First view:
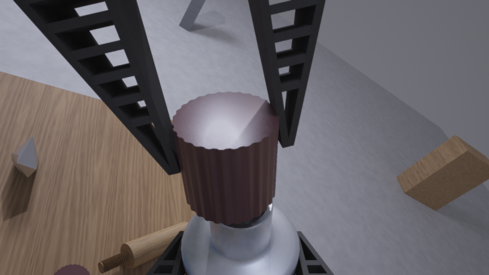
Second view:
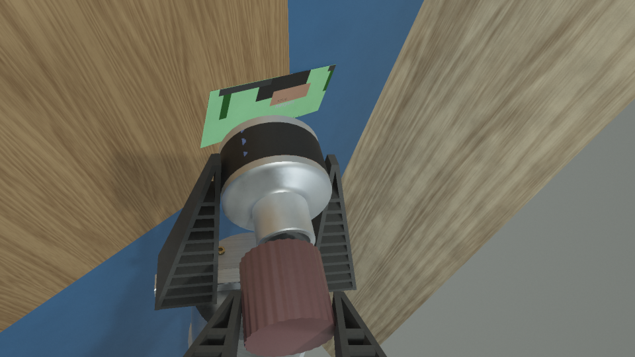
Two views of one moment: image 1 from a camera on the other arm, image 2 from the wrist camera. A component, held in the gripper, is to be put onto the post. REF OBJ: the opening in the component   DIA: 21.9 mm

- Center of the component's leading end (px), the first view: (230, 188)
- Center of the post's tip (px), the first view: (240, 202)
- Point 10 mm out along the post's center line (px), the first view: (240, 179)
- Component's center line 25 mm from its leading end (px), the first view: (225, 117)
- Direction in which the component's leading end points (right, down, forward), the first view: [0.02, 0.81, 0.59]
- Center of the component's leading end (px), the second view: (280, 262)
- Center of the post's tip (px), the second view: (286, 245)
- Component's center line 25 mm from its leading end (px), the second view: (291, 337)
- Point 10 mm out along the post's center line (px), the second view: (291, 272)
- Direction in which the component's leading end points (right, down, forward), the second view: [-0.18, -0.73, 0.66]
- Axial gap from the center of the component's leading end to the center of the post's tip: 6.1 mm
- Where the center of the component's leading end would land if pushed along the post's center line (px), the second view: (277, 246)
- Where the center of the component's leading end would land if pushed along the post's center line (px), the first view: (230, 201)

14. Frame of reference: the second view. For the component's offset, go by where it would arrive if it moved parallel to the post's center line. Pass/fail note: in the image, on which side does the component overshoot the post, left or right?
Left

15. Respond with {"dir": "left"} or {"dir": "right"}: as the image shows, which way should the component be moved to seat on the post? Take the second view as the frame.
{"dir": "right"}

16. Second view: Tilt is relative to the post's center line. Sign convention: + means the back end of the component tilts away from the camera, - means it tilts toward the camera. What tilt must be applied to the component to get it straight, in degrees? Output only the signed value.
+2.1

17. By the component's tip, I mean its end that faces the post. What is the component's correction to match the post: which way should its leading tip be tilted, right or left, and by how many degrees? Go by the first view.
Left, 1.8 degrees
